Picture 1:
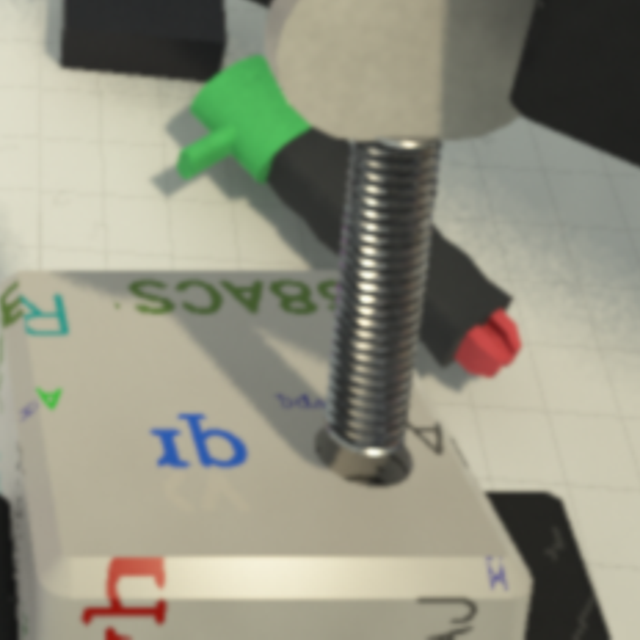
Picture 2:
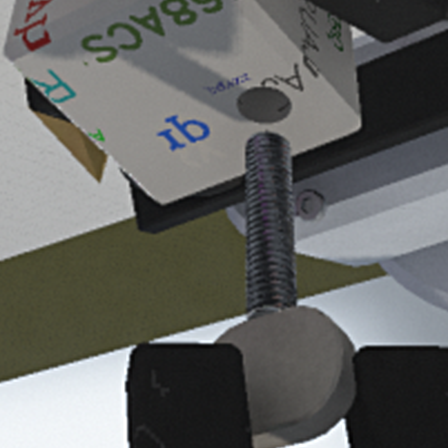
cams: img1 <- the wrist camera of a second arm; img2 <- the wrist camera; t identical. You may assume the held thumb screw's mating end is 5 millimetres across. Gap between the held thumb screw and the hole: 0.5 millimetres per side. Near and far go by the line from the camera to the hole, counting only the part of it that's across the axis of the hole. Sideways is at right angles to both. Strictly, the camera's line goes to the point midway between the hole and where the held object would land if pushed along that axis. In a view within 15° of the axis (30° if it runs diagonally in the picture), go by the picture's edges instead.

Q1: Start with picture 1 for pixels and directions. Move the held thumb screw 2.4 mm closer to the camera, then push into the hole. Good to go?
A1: Not yet. That move goes the wrong way. Move the held thumb screw 2.4 mm farther from the camera. Then slide it straight in.
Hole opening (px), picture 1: [363, 452]
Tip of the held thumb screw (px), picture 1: [363, 430]
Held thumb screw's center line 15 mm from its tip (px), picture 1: [388, 217]
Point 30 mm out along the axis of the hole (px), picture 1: [411, 23]
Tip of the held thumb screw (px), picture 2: [267, 144]
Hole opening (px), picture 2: [264, 105]
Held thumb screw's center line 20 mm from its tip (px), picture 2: [272, 312]
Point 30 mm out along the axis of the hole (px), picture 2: [269, 362]
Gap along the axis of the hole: 3.5 mm
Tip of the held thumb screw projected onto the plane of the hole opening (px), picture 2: [267, 119]
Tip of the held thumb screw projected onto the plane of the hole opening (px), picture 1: [358, 477]
